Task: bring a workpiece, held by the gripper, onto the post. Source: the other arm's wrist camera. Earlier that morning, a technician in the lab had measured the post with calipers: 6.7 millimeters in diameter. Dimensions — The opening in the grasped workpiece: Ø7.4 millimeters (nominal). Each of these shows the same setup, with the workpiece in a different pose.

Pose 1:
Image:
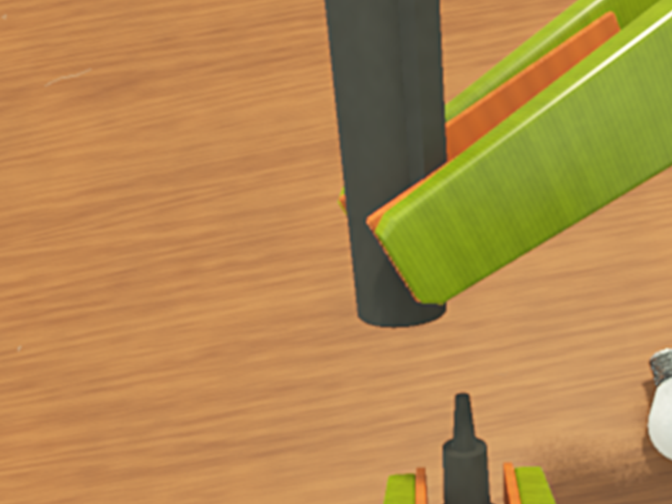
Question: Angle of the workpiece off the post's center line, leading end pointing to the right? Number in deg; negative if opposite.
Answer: 0
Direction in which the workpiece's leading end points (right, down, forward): [0.05, 0.90, 0.44]

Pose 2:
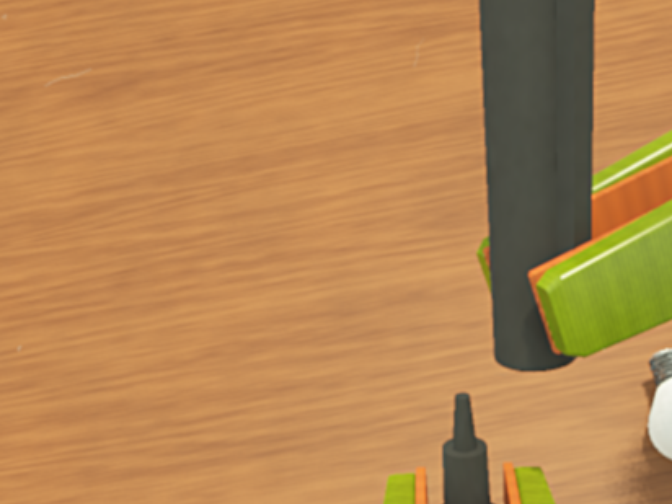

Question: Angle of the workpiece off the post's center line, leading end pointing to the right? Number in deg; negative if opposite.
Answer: 1
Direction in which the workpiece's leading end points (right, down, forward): [0.07, 0.90, 0.42]
